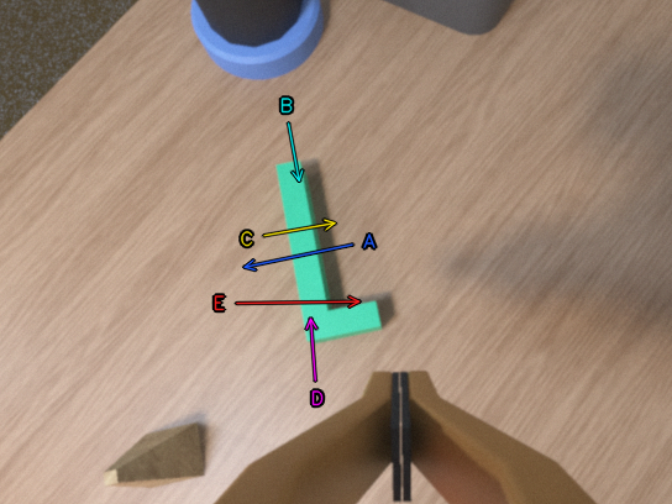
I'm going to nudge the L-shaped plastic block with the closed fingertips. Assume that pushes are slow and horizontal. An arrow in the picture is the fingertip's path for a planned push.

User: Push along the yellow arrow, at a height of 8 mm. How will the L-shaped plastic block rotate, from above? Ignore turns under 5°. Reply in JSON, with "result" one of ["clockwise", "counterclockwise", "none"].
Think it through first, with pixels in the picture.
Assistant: The push goes from (263, 235) to (334, 223).
In the picture, it goes mostly right.
The center of mass is at (316, 266).
The push's line passes above the center of mass.
Pushing right, above the center of mass, turns it clockwise.
Answer: {"result": "clockwise"}
